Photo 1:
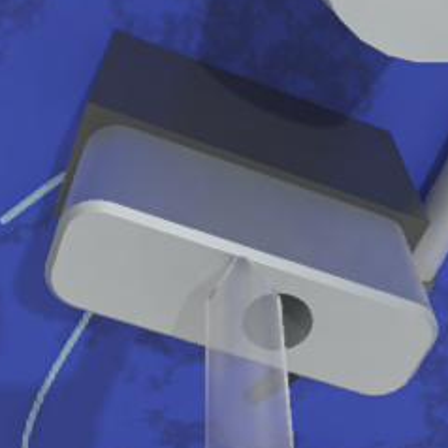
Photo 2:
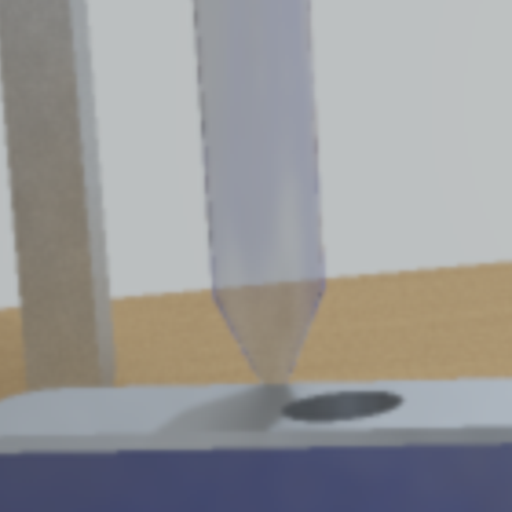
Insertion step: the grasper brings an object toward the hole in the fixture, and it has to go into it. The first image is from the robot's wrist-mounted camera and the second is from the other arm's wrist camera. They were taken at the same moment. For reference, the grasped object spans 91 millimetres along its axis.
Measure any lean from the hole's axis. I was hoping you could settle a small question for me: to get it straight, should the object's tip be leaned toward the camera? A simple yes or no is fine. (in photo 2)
Yes
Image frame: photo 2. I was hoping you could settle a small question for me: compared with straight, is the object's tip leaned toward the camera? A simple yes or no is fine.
No
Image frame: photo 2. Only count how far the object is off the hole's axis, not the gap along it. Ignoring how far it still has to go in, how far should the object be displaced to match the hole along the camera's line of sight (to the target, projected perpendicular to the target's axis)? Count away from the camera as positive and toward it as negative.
-16.9 mm
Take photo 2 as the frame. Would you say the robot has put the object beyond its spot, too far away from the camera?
Yes
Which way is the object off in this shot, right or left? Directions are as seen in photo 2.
It's off to the left.
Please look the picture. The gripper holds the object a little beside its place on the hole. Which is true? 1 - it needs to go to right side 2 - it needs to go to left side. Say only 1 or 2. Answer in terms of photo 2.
1
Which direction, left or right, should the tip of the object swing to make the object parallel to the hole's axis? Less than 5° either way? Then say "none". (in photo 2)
none
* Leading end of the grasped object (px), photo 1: (241, 261)
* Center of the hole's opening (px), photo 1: (277, 322)
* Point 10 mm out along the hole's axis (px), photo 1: (279, 348)
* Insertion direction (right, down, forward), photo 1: [0.00, -0.54, 0.84]
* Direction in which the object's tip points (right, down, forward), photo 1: [-0.01, -0.68, 0.73]
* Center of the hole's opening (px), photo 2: (342, 405)
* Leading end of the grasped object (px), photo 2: (274, 381)
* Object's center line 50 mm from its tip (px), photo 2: (254, 49)
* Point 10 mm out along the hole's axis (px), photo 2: (337, 335)
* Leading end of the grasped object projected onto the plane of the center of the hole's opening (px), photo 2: (274, 384)
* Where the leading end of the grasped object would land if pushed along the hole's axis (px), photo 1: (241, 260)
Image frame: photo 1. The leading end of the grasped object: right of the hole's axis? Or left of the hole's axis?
Left
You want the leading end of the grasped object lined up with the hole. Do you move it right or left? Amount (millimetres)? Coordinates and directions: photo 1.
Right, 7.2 mm
